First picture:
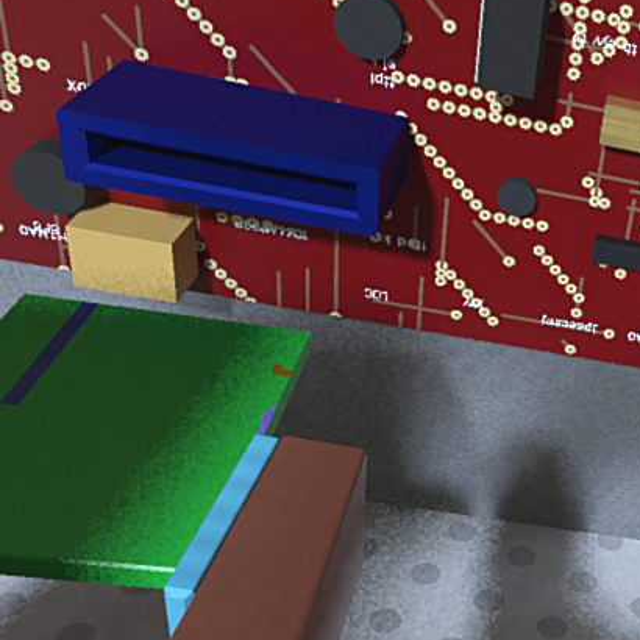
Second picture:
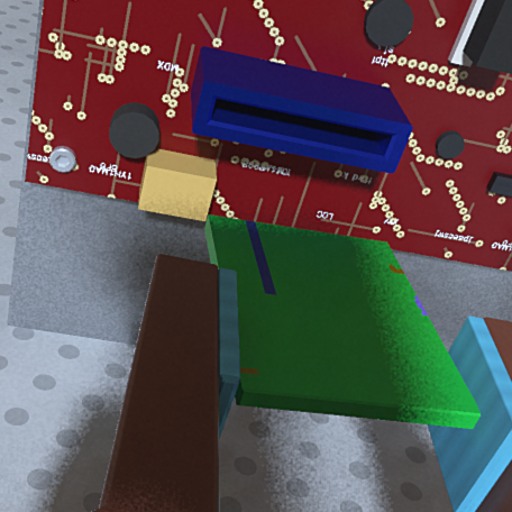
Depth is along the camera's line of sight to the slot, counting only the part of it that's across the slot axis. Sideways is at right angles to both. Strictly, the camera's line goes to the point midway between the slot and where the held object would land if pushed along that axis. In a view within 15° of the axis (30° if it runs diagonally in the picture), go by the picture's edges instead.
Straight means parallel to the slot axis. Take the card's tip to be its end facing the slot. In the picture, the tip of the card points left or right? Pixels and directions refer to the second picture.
left

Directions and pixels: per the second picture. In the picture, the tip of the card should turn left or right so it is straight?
right

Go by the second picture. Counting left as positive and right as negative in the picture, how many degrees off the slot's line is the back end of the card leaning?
-4°

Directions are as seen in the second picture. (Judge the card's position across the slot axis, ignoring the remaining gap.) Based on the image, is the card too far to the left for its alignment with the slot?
Yes

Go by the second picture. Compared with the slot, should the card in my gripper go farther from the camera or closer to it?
It should go closer to the camera.
